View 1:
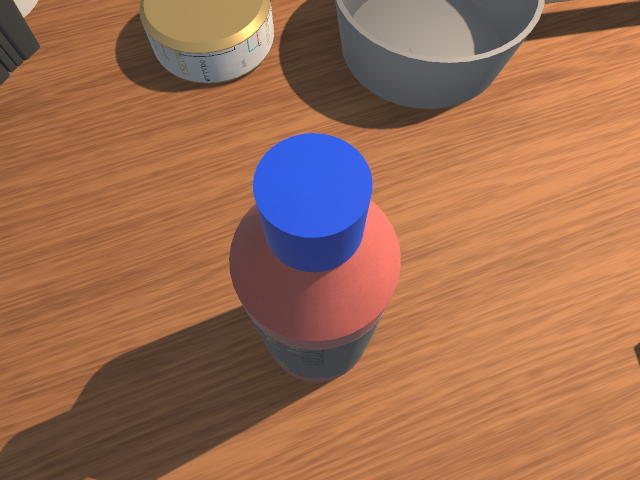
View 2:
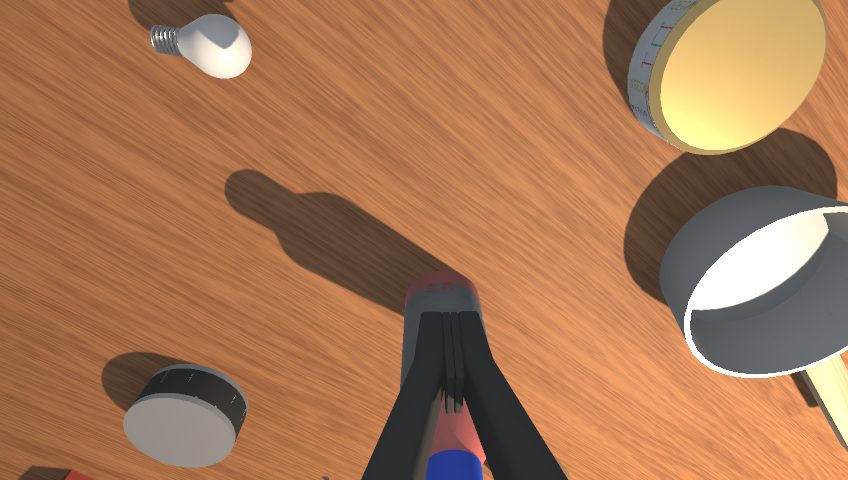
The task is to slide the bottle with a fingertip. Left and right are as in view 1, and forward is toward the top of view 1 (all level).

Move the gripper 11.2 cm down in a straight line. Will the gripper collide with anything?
No
